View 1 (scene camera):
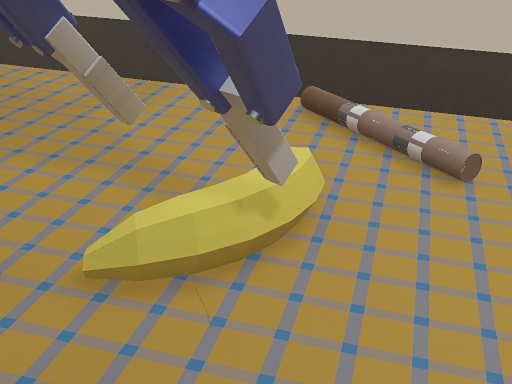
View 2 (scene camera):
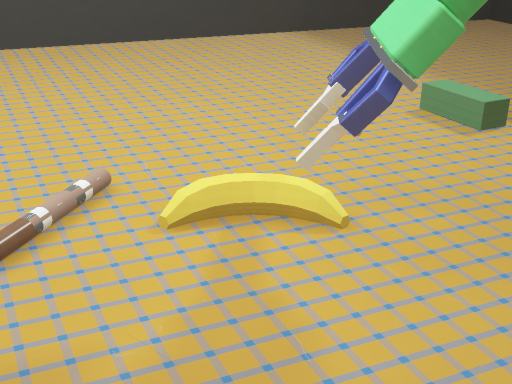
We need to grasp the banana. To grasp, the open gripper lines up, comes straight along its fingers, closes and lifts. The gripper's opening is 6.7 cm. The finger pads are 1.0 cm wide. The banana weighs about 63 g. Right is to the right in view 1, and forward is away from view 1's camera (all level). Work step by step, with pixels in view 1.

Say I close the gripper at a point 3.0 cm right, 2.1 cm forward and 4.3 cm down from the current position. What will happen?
Open fingertips: [219, 197] and [345, 254]
Their height above the table: 0.8 cm
Way in: clear.
The fingers overlap it by 2.8 cm from their tips.
Width at the pads: 3.1 cm
Once gripped, the pads press on it head-on.
Weight: about 63 g
Center of mass: [246, 205]
The pads can hold that.
Answer: It's held firmly, and lifts cleanly.
